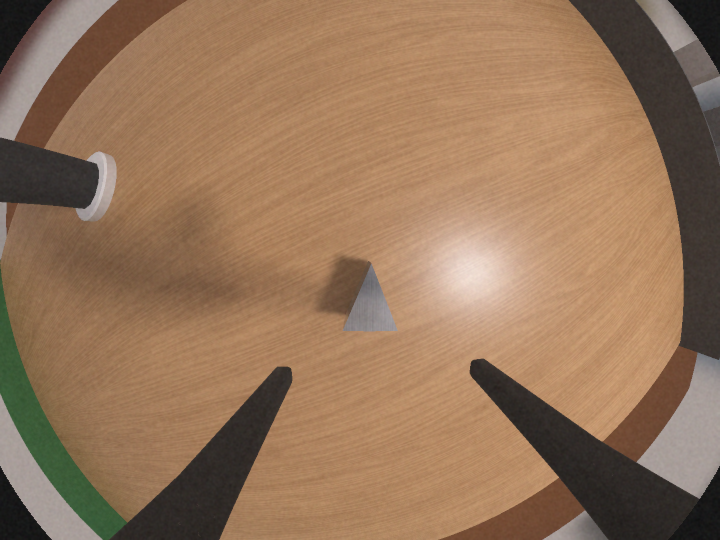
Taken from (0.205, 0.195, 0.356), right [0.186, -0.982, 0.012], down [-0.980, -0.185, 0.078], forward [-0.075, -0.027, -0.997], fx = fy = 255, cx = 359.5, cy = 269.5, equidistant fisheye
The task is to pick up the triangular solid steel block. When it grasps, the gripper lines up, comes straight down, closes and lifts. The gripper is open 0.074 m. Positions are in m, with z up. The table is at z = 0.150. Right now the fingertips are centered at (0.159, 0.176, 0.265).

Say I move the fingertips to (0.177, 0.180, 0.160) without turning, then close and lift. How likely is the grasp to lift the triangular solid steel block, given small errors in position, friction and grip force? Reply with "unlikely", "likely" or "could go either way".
likely
